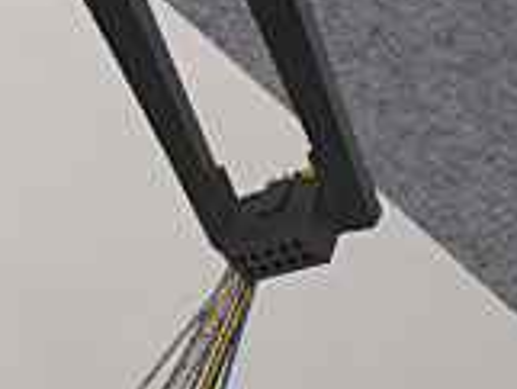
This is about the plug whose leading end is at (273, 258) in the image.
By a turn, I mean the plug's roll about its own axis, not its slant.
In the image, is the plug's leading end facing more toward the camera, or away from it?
toward
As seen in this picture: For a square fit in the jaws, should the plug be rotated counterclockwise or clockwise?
clockwise
